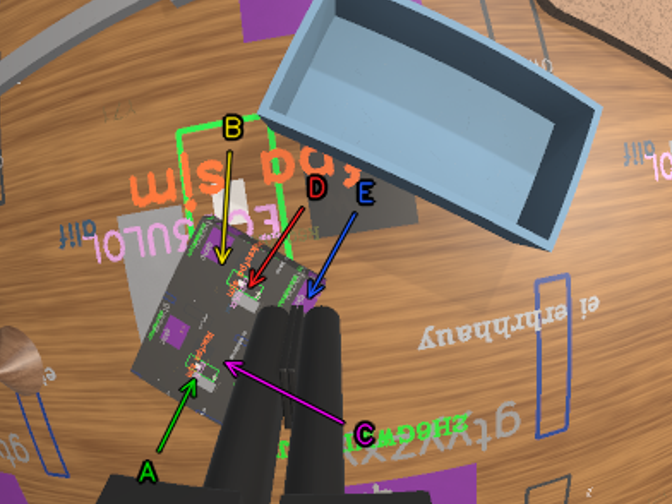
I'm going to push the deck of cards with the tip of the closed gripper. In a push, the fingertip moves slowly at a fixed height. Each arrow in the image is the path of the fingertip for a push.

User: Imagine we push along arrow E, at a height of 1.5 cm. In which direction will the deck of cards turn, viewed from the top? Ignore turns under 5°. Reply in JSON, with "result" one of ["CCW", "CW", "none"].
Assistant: {"result": "CW"}

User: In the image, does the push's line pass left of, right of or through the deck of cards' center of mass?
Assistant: Right of it

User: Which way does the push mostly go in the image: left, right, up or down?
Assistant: down

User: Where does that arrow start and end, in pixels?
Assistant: From (354, 213) to (309, 296)
